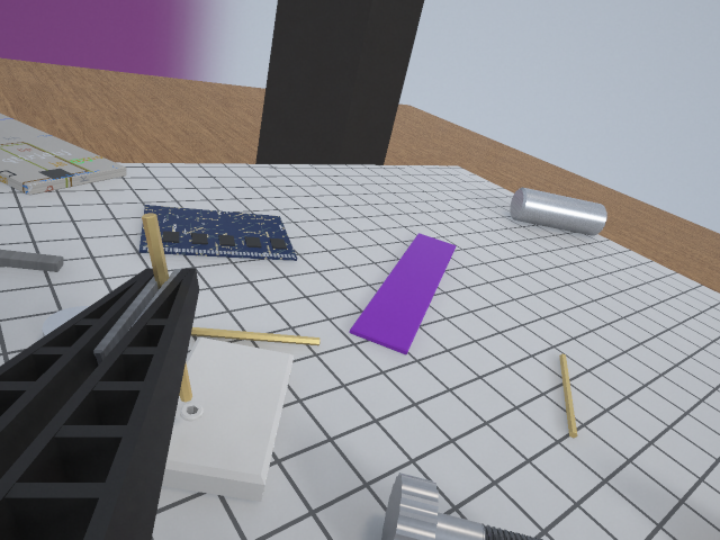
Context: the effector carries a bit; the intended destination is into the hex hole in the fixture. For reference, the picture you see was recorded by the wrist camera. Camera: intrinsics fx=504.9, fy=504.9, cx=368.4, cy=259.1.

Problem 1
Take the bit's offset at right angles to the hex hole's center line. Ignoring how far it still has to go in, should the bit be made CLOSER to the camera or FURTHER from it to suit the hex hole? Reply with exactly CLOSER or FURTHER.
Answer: FURTHER

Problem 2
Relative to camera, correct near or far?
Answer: Far

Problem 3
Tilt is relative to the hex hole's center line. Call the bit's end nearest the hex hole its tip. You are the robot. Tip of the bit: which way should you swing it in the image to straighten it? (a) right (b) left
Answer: b

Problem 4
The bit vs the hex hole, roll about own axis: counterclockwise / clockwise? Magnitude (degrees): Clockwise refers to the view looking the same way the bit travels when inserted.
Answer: Unclear from this view: somewhere between 25.0 degrees clockwise and 7.0 degrees counterclockwise. A closer look or another angle would help.

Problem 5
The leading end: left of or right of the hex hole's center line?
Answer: left

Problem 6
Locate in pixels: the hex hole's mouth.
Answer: (191, 410)

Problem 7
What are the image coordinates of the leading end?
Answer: (186, 398)

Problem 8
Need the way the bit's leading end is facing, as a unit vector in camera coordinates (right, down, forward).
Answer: [0.00, 0.90, 0.44]

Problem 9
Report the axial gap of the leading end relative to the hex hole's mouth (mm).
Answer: 7.3 mm

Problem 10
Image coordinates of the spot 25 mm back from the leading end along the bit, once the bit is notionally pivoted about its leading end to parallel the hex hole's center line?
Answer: (193, 328)

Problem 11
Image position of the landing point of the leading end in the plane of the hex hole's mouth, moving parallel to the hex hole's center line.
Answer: (185, 417)

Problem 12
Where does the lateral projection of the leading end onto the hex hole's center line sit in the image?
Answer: (193, 391)
